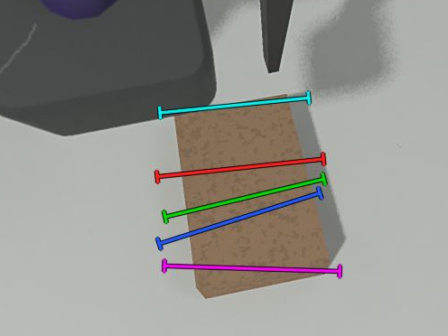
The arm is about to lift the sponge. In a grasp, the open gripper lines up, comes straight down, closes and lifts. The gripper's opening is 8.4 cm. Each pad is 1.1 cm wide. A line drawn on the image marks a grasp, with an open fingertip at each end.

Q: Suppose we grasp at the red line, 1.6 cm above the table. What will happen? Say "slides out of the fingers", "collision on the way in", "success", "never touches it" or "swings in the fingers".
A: success
